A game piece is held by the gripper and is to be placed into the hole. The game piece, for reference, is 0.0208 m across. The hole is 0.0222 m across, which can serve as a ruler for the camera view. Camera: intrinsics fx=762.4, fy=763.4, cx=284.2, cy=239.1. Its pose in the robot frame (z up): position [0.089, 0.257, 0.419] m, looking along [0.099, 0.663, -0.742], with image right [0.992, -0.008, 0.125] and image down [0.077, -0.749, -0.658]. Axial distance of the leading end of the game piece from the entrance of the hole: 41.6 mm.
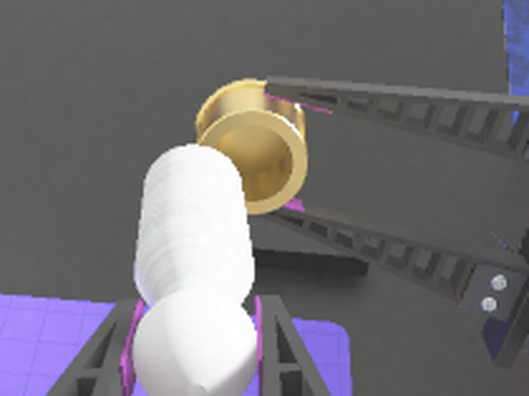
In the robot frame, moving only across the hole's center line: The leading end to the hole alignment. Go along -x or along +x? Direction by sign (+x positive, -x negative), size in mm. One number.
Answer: 14.3
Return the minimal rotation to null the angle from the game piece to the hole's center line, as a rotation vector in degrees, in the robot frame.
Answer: [0, -1, -3]
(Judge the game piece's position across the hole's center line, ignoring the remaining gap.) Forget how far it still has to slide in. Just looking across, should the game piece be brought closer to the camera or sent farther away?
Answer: farther away
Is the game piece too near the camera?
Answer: Yes
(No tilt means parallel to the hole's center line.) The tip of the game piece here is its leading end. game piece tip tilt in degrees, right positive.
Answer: -3
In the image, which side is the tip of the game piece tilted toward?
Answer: Left
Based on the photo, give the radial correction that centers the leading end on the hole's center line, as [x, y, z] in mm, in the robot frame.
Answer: [14.3, -3.4, -9.0]
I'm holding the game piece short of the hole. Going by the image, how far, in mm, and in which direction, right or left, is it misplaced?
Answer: 13.9 mm, left
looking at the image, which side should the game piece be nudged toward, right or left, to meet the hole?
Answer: right
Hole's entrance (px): (252, 164)
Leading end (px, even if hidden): (193, 189)
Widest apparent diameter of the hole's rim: 81 px
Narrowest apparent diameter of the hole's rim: 75 px
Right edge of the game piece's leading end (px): (239, 190)
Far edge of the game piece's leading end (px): (192, 230)
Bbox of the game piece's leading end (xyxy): [147, 146, 238, 230]
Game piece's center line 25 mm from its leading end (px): (194, 244)
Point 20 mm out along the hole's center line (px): (253, 194)
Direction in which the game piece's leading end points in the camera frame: [-0.11, -0.47, 0.88]
